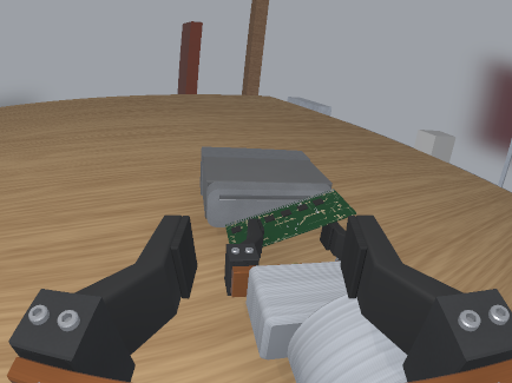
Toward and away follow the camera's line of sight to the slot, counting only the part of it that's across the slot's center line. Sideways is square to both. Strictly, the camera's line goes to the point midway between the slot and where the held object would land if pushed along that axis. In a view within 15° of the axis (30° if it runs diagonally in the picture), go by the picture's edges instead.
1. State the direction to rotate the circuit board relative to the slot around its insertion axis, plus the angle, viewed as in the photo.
clockwise, 20.6°
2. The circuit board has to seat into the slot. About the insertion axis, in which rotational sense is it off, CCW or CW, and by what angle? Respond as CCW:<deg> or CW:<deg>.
CCW:20.6
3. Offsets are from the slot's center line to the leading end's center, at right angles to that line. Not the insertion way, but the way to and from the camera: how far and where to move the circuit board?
3 mm closer to the camera
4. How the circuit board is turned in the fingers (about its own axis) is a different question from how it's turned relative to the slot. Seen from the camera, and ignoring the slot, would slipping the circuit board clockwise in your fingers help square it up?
Yes
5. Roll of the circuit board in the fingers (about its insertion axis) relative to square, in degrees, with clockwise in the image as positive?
-20.6°
